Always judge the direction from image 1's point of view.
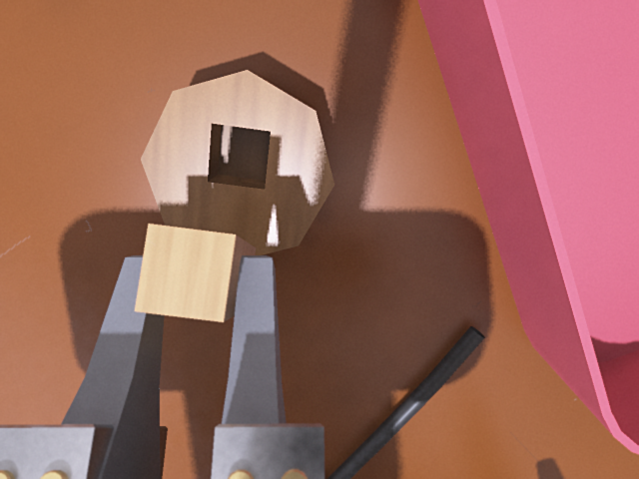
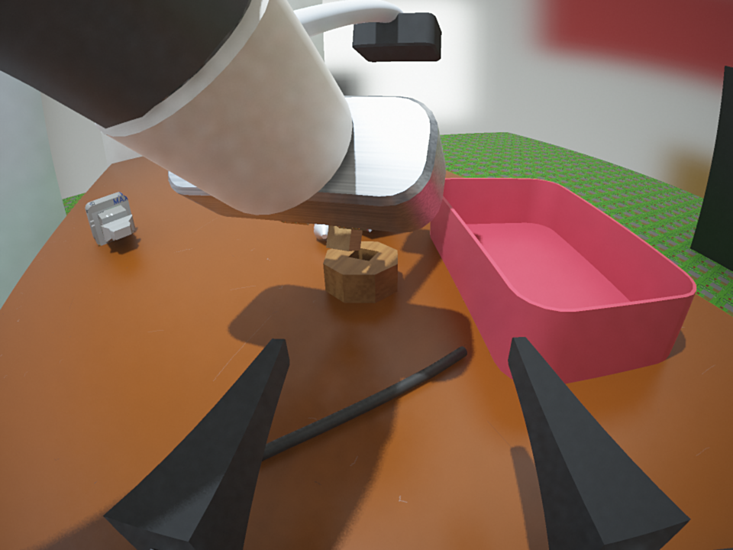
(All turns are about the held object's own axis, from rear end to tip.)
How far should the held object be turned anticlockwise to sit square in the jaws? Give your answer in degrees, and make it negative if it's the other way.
7
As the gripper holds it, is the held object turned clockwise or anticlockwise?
clockwise
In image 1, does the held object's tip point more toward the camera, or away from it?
away
